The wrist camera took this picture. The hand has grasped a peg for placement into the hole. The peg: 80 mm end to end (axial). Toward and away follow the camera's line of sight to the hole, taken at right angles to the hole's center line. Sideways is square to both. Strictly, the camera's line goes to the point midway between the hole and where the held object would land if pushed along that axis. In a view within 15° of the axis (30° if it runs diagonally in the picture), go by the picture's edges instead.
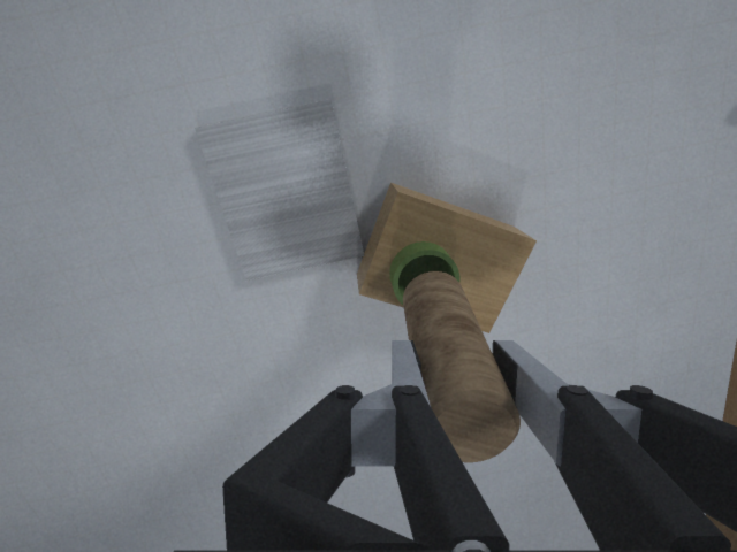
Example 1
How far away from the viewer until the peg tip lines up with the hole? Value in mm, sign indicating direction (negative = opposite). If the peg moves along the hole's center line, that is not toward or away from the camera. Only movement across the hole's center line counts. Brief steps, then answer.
Tip at [432, 297], hole at [426, 282]
Gap along the axis ≈ 14.3 mm
Pushed straight in, it lands at [426, 284]
Its miss has a component of 2.2 px away from the viewer
Scale that way ≈ 1.86 px/mm
Offset = 2.2 / 1.86 = 1.2 mm
Answer: -1.2
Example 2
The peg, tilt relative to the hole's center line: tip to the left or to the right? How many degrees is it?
5° right
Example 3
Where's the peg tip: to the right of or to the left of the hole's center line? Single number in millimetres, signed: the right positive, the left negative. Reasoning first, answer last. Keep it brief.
Tip at [432, 297], hole at [426, 282]
Gap along the axis ≈ 14.3 mm
Pushed straight in, it lands at [426, 284]
Its miss has a component of 1.5 px to the left
Scale that way ≈ 2.07 px/mm
Offset = 1.5 / 2.07 = 0.7 mm
Answer: -0.7
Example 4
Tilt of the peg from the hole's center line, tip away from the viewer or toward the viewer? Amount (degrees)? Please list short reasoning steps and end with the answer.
Tip at [432, 297]
50 mm back along its center line: [453, 366]
If it were straight, that would be at [464, 357]
The difference has a component of 3.7 px away from the viewer
At about 2.44 px/mm, that's 3.7 / 2.44 = 1.5 mm
Its tail end leans asin(1.5 / 50) = 2° that way, so its tip points toward the viewer
Answer: 2° toward
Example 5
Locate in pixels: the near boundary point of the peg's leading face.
[421, 276]
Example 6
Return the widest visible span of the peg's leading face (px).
52
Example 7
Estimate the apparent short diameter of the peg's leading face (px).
45
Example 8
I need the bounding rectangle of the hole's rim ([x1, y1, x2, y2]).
[398, 255, 454, 308]
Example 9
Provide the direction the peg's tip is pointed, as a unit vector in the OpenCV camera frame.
[0.00, -0.43, 0.90]
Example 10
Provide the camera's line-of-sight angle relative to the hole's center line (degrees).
25
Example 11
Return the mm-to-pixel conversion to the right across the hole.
2.1
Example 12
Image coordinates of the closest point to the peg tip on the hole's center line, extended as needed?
[432, 294]
